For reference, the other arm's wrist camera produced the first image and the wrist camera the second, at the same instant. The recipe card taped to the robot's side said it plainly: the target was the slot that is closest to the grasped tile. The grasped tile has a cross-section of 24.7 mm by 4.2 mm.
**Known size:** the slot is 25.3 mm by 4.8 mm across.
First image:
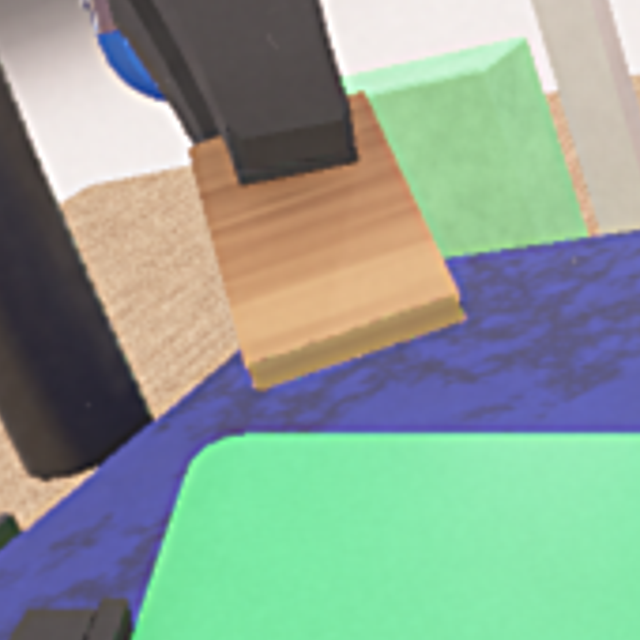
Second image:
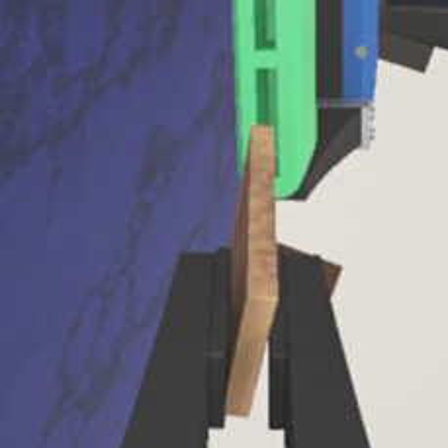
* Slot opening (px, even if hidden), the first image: (379, 498)
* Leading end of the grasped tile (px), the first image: (357, 342)
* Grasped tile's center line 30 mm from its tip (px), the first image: (306, 204)
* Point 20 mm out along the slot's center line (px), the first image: (394, 393)
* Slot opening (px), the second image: (266, 124)
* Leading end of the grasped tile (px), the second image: (251, 179)
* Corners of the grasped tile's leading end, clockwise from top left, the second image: (251, 123), (273, 126), (252, 230), (231, 227)
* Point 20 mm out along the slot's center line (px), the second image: (252, 144)
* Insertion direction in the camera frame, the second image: [0.17, -0.30, 0.94]
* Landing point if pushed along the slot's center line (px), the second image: (272, 144)
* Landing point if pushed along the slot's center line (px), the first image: (329, 486)

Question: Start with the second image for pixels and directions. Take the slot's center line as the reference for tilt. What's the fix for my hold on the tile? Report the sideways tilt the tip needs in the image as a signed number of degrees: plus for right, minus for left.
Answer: 8.5°

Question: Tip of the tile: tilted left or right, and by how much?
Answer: Left by 8.5°

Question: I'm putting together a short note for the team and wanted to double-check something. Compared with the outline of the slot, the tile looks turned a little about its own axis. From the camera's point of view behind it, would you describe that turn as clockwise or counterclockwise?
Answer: Clockwise

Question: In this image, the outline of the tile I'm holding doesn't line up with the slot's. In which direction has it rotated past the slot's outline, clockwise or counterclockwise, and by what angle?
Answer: Clockwise, 12.5°.

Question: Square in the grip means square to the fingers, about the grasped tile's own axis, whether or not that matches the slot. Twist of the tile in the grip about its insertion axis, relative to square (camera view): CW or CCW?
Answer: CW

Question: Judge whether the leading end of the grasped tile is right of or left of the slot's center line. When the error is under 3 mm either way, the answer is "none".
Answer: none

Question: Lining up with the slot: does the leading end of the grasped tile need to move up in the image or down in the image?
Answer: Up

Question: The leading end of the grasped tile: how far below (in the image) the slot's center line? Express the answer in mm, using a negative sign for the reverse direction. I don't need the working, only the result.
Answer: 4.7

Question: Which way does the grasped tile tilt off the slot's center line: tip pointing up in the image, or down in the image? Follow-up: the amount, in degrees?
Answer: Up, 16.4°
